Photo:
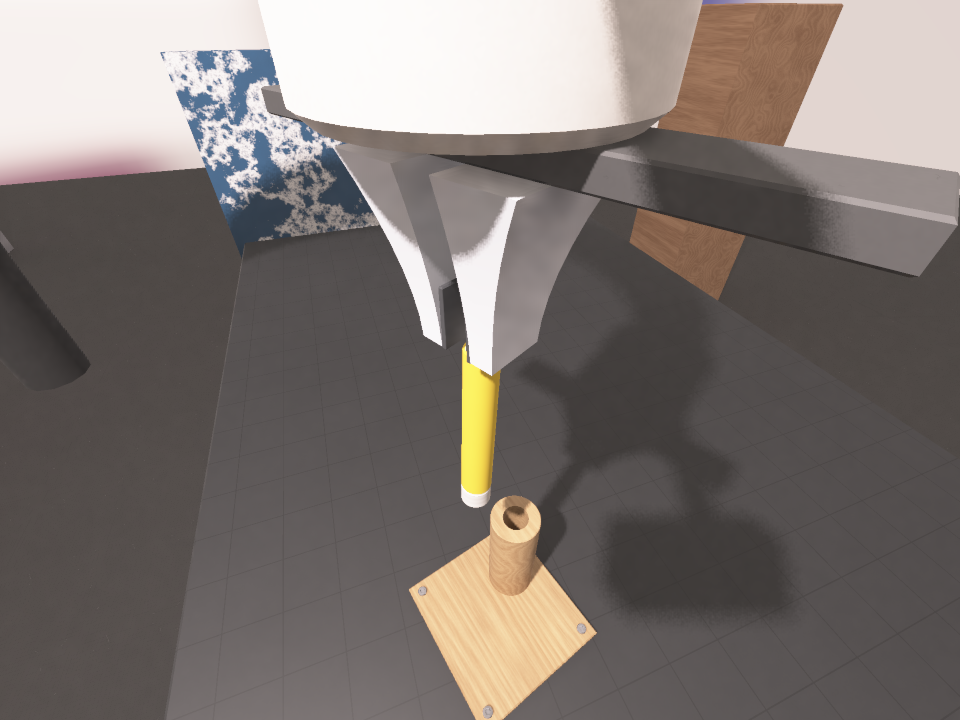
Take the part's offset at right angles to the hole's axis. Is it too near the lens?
Yes
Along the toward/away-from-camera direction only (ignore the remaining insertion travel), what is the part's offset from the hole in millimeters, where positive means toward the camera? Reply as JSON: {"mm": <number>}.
{"mm": 18}
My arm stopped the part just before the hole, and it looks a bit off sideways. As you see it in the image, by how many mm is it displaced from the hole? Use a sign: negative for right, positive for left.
+17 mm
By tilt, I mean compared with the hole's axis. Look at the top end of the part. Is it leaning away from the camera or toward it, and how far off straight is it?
Away from the camera, 2 degrees
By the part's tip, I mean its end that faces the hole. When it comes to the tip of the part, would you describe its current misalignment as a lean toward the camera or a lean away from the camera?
Toward
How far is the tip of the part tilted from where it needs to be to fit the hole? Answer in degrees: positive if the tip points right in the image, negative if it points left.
-2°
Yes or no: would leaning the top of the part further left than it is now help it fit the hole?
yes
